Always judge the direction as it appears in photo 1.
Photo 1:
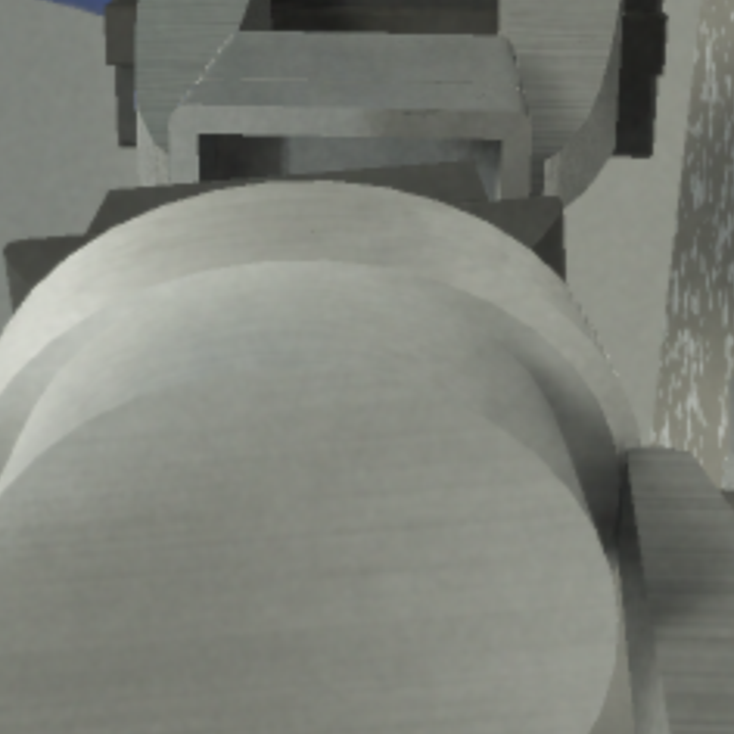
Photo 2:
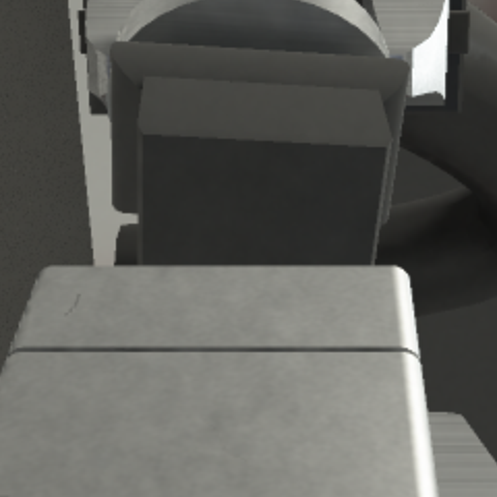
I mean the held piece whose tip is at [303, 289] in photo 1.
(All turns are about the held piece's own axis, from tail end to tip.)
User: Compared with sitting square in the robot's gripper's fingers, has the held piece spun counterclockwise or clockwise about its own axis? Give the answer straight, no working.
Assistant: Counterclockwise

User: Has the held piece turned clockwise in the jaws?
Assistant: No
